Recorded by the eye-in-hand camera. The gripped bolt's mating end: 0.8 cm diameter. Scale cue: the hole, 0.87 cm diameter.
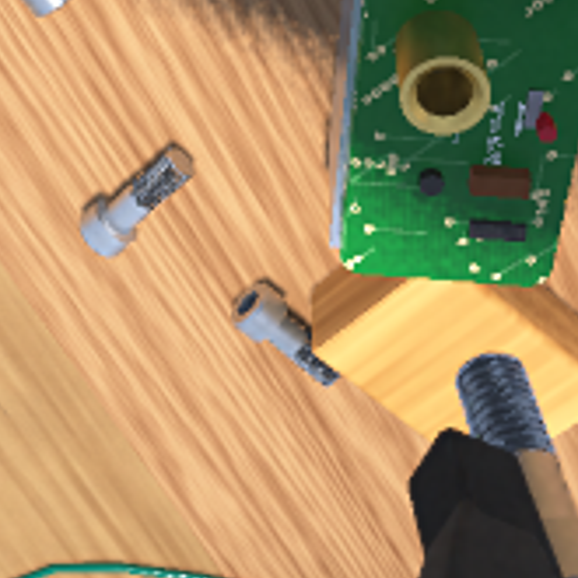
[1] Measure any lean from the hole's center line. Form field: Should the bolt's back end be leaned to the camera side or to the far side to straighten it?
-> The back end should be leaned 9° to the camera side.

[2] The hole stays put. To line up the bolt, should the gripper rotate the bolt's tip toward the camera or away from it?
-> Rotate the tip 9° away from the camera.

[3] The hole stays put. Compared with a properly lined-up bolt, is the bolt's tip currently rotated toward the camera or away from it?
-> The tip is rotated 9° toward the camera.

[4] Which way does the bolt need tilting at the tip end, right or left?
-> Right

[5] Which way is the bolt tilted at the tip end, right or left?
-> Left

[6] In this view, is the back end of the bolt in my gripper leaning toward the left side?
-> No
